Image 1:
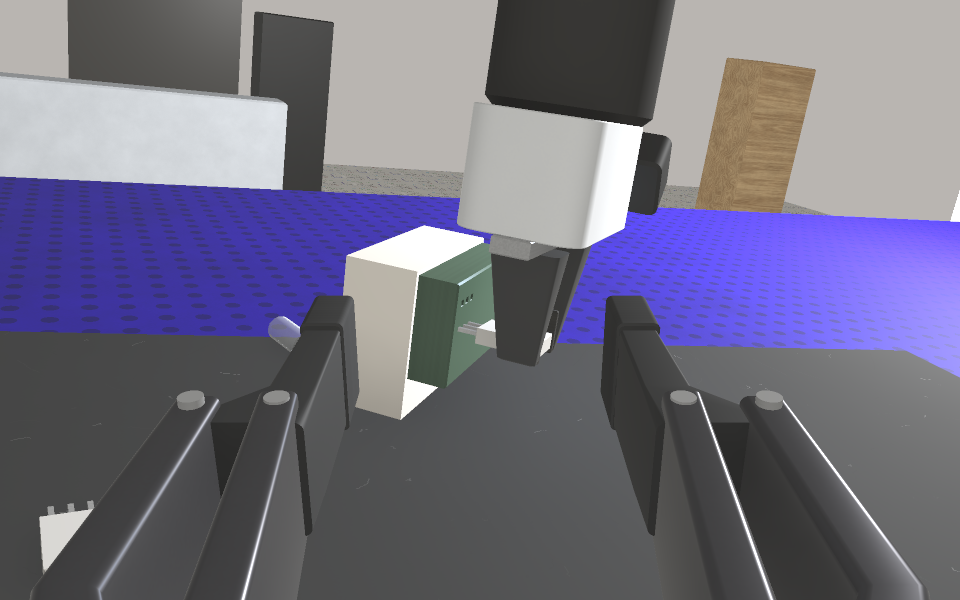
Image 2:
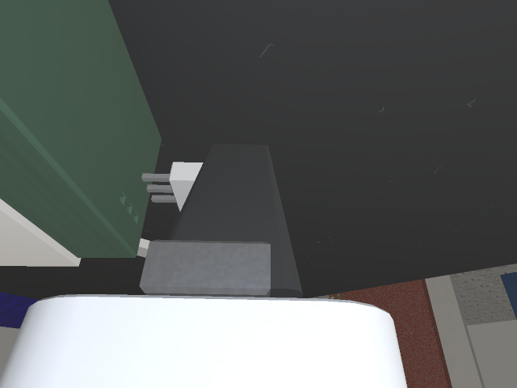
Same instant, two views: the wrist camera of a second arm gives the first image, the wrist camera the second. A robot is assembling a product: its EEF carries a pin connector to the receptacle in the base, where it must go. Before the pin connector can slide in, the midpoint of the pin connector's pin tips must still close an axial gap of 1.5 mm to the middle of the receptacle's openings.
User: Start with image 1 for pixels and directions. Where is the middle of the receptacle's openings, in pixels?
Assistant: (467, 300)
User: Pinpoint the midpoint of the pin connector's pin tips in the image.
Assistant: (463, 326)
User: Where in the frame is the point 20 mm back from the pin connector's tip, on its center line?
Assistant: (512, 338)
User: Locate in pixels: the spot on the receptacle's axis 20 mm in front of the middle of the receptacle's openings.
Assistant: (516, 311)
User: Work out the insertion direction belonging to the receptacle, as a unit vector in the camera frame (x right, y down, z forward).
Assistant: [-0.93, -0.22, 0.29]
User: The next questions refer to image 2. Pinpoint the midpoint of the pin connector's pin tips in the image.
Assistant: (147, 188)
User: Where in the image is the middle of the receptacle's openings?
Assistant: (129, 208)
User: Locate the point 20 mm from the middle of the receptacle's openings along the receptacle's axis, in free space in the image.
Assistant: (208, 208)
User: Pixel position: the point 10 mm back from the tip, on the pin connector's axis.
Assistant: (183, 189)
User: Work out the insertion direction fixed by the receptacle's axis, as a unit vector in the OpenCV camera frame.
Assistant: [-1.00, 0.00, 0.01]
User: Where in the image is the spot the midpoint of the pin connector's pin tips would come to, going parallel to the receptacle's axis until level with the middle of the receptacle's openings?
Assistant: (142, 188)
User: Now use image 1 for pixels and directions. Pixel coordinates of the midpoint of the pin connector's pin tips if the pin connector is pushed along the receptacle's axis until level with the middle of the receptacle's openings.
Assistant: (459, 325)
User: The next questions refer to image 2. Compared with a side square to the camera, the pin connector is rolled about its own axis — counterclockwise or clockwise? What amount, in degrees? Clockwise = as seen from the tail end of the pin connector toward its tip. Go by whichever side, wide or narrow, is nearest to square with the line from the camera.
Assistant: 36° clockwise
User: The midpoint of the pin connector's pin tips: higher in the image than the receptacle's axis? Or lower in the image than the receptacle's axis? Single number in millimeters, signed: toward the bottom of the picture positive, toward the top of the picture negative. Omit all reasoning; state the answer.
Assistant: -5.3
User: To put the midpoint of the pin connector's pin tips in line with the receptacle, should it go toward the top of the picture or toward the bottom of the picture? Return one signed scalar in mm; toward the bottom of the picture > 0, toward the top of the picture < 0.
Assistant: 5.3
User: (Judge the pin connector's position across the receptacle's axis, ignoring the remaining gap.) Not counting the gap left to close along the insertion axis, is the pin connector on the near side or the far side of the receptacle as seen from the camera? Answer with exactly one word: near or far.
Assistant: far
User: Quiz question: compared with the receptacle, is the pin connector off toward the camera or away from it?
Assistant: Away from it
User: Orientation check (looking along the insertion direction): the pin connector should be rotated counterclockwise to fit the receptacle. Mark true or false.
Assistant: True
